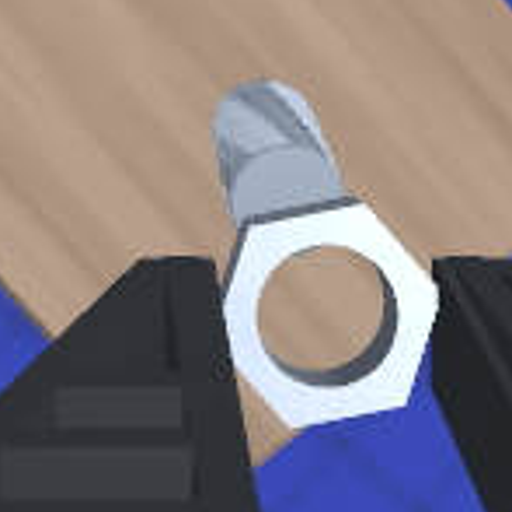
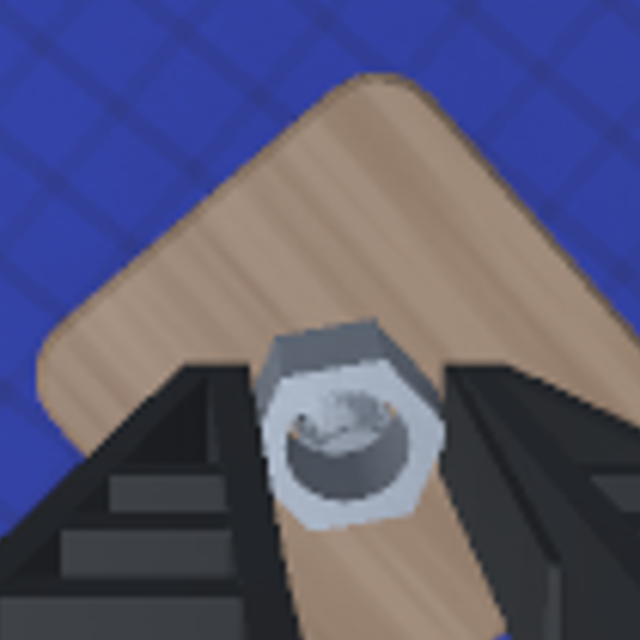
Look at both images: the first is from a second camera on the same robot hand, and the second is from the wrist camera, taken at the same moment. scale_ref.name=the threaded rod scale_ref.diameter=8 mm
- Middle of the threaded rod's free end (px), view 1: x=286, y=202
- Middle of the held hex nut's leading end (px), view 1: x=316, y=301
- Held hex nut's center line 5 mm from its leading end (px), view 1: x=324, y=312
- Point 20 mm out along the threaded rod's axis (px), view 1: x=317, y=302
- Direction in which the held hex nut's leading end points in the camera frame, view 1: [0.00, 0.04, 1.00]
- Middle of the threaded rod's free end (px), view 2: x=360, y=475
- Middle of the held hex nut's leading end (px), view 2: x=337, y=400
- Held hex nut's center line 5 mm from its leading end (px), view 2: x=344, y=434
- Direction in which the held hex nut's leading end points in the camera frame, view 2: [0.00, -0.33, 0.95]
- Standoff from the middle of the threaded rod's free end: 1 mm
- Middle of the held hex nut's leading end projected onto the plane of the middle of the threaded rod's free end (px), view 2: x=335, y=394
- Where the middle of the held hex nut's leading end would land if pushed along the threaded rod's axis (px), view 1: x=314, y=294
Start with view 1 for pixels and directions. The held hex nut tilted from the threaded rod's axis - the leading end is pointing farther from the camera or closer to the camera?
Farther
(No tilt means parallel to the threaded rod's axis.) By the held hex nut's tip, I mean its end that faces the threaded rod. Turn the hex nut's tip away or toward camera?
toward
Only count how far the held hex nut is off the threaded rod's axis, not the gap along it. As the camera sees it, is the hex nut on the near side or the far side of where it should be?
the far side
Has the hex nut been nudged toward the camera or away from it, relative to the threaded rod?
Away from it
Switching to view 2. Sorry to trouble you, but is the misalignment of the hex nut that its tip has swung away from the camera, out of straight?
No
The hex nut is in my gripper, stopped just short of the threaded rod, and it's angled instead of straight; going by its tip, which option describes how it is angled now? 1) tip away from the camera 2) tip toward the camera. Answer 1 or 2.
2
